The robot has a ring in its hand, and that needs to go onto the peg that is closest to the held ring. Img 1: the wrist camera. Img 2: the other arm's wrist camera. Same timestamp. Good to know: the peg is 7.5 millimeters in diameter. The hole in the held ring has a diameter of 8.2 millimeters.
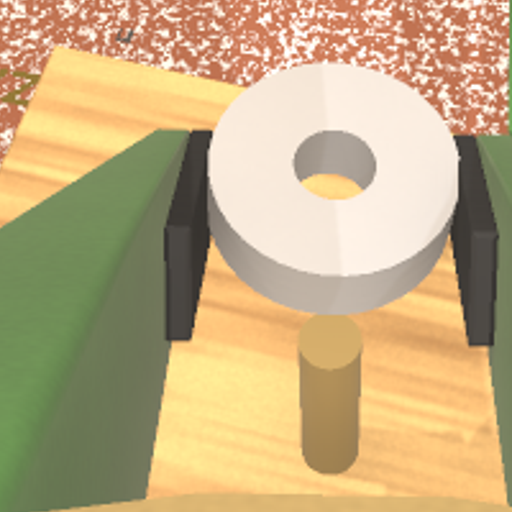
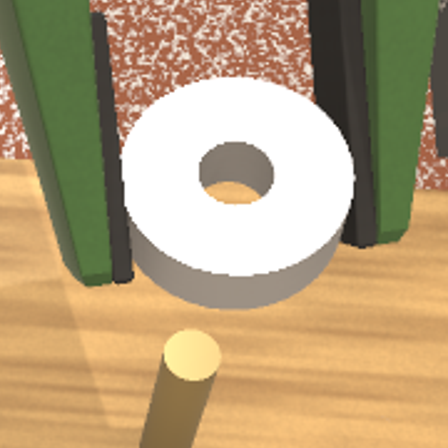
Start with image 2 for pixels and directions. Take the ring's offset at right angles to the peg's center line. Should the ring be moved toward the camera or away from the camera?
toward the camera

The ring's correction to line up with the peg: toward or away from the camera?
Toward

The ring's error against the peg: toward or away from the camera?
Away

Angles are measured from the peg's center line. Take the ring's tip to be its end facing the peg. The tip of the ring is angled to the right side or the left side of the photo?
It is angled to the right side.
